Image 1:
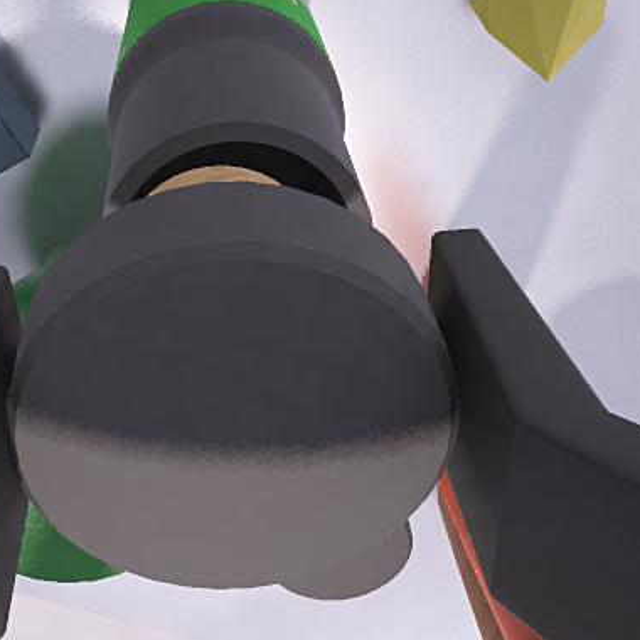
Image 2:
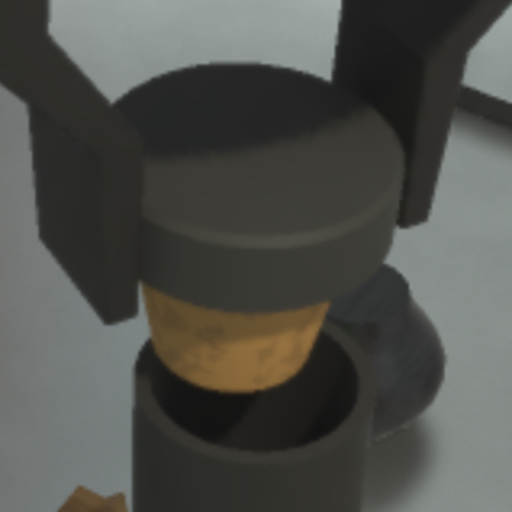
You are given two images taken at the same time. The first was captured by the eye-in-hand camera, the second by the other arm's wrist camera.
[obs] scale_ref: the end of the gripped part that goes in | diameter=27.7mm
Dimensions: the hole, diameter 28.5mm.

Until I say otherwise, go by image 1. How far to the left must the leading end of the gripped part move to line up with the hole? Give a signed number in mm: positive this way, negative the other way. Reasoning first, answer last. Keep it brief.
Leading end at [219, 253], hole at [236, 254]
Gap along the axis ≈ 5.7 mm
Pushed straight in, it lands at [218, 230]
Its miss has a component of 16.9 px to the left
Scale that way ≈ 8.41 px/mm
Offset = 16.9 / 8.41 = 2.0 mm
Answer: -2.0
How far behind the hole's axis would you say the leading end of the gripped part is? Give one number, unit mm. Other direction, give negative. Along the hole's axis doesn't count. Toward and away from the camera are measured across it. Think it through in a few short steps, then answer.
Image 1: leading end at [219, 253], hole at [236, 254]
Image 2: leading end at [230, 336], hole at [254, 377]
Let g be the gap along the axis, d the offset away from image 1's camera, and s the offset to the right in image 1
s ≈ -2.0 mm
In image 1 it looks -0.2 mm out along the axis: 0.47 g + 0.88 d + 0.02 s = -0.2
In image 2 it looks 5.4 mm out along the axis: 0.74 g - 0.56 d + 0.37 s = 5.4
Solving: g = 5.8 mm, d = -3.3 mm
Answer: -3.3
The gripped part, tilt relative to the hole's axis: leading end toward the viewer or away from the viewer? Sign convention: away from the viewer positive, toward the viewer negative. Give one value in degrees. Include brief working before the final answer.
If it were straight, the gripped part would be seen about 28° from end-on
It's seen about 30° from end-on
Its rear end leans 30 - 28 = 2° away from the viewer, so its leading end points toward the viewer
Answer: -2
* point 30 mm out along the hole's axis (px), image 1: [249, 407]
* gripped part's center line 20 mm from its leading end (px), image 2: [241, 220]
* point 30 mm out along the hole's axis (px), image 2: [265, 200]
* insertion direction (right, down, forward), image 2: [0.01, 0.81, 0.59]
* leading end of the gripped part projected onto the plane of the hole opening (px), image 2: [229, 368]
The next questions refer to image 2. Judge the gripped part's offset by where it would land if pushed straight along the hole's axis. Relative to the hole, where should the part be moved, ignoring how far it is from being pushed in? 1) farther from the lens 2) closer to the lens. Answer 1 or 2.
2
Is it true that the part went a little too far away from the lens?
Yes
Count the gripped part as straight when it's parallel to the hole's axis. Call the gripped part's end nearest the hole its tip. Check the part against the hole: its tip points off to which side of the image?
Left
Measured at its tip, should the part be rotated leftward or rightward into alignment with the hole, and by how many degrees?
Rightward, 2°
